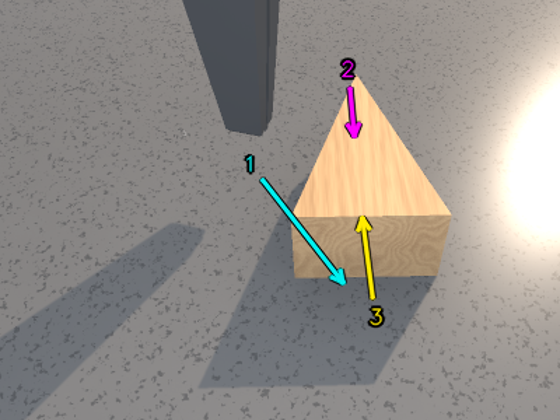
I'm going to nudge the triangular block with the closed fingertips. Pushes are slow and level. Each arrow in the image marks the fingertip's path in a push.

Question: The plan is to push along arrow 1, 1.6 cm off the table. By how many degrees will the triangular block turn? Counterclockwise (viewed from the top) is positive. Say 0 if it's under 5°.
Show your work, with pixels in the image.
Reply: The push goes from (262, 179) to (342, 282).
In the image, it goes mostly down.
The center of mass is at (363, 191). Projected to the push's height, it's at (362, 197).
The push's line passes left of the center of mass.
Pushing down, left of the center of mass, turns it counterclockwise.
Answer: 33
